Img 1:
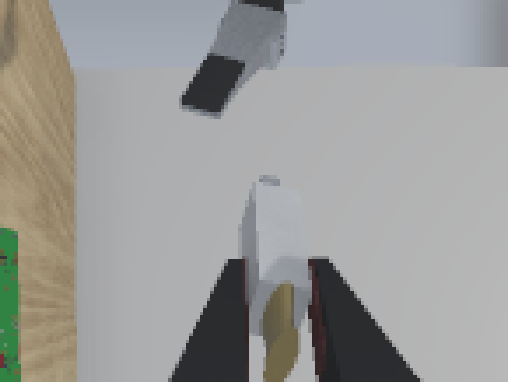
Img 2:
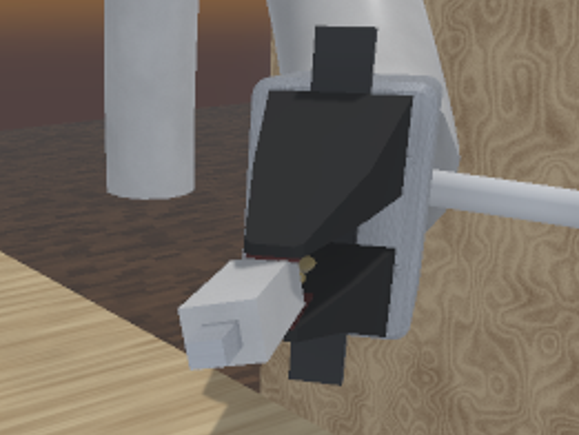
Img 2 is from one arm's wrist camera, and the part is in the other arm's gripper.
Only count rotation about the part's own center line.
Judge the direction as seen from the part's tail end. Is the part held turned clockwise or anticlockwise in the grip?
Clockwise
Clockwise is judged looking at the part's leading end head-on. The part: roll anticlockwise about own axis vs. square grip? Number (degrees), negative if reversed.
14
